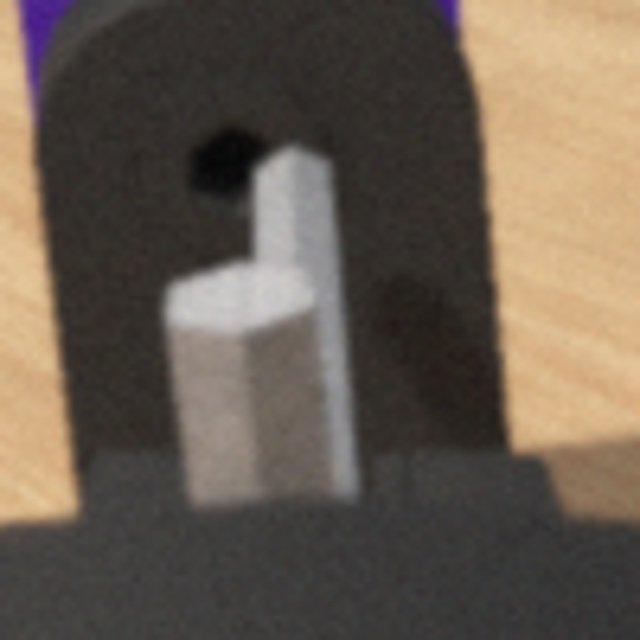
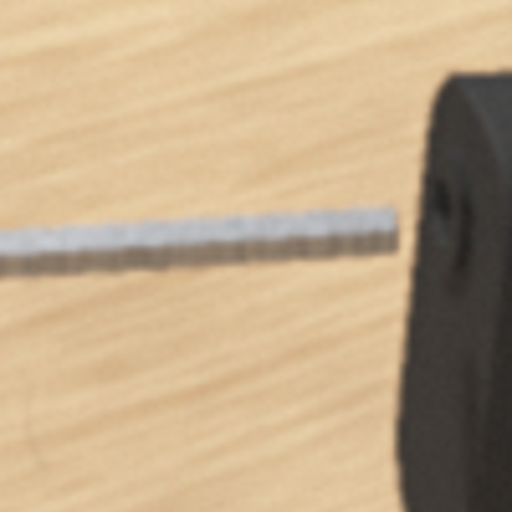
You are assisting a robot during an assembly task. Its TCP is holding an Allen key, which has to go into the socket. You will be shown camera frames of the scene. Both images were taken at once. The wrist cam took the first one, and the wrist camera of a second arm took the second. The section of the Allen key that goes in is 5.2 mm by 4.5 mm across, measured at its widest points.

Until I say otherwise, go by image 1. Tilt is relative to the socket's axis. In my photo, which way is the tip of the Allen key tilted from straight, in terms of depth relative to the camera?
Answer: Toward the camera
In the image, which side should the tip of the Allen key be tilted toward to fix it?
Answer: Left
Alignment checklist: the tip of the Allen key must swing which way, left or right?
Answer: left
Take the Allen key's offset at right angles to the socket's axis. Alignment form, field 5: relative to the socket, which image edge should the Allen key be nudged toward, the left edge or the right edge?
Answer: Left edge
